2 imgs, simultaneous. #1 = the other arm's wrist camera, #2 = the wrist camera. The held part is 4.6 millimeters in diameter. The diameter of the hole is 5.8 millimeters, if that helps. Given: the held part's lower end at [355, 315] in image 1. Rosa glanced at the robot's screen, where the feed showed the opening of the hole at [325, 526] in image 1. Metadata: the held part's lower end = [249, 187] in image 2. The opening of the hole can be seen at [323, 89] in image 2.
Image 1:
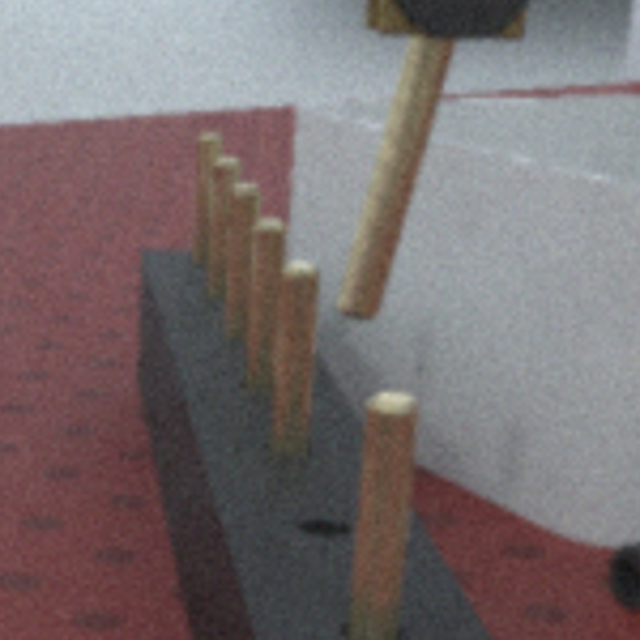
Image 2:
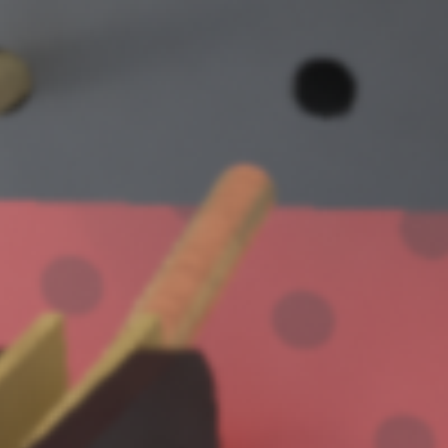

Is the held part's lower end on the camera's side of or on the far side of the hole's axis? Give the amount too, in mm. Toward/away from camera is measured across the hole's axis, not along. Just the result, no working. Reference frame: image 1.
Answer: 0.3 mm to the far side

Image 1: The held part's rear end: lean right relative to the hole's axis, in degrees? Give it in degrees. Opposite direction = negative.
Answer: 10.9

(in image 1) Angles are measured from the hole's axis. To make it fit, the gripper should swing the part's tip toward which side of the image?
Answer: Right

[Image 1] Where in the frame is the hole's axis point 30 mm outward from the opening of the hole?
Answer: [346, 253]

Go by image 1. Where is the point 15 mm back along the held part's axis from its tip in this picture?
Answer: [395, 174]

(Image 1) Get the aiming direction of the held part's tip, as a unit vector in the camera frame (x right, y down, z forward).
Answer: [-0.23, 0.89, 0.39]

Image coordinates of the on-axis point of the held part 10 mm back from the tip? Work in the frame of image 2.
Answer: [208, 254]

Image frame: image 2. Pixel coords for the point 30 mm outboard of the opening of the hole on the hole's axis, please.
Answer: [223, 196]

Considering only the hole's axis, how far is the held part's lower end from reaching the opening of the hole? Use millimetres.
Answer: 23.5 mm

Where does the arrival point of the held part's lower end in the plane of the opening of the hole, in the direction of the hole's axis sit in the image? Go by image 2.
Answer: [324, 105]

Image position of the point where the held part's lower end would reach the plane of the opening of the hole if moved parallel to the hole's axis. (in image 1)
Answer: [338, 526]
